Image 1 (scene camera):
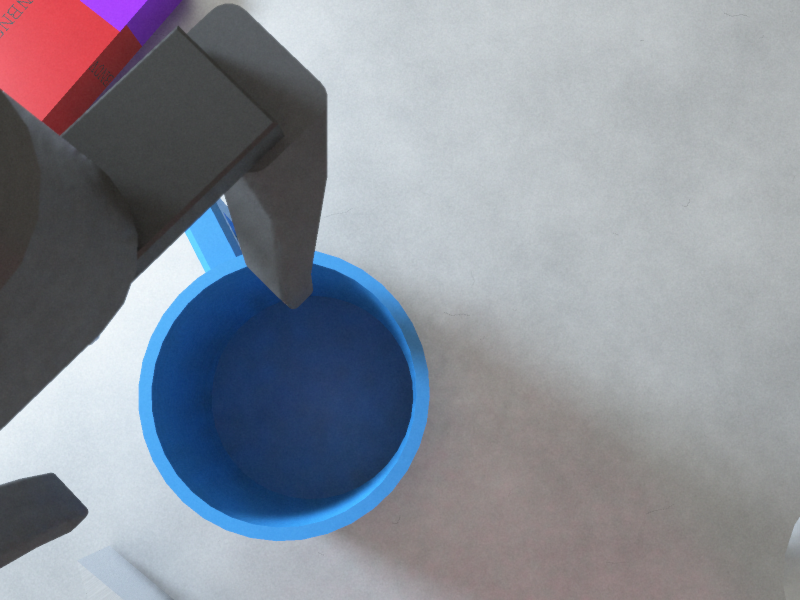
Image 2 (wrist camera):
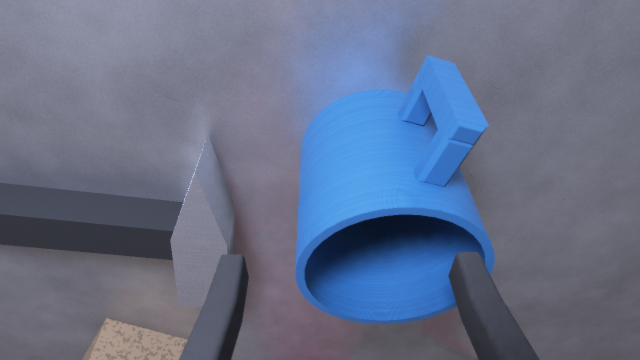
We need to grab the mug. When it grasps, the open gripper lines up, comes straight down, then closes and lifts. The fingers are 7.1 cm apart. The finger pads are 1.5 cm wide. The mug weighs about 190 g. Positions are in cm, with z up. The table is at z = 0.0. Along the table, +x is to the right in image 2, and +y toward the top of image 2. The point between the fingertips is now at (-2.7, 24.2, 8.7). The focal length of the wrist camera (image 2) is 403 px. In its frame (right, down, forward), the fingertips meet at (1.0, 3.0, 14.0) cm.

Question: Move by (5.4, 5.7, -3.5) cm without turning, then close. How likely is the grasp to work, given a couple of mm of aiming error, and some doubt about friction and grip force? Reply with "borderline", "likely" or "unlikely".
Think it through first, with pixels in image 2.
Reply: Open fingertips: (409, 66) and (634, 64)
Their height above the table: 5.2 cm
Way in: clear.
Between the pads: nothing. They close 0.4 cm to the side of it.
Answer: unlikely

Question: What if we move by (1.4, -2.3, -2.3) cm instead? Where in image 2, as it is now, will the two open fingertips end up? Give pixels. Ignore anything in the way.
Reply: (292, 253) and (458, 252)

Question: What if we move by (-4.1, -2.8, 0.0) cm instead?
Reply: (150, 310) and (331, 308)

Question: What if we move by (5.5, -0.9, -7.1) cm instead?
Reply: (380, 157) and (524, 155)

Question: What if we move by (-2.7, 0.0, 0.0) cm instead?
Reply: (169, 268) and (374, 266)
